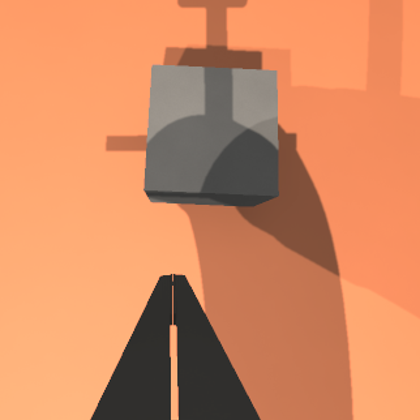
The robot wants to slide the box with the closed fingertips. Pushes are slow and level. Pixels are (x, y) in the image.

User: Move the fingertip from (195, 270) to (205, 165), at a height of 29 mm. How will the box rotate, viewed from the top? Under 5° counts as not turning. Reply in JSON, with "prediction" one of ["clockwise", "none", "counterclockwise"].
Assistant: {"prediction": "none"}
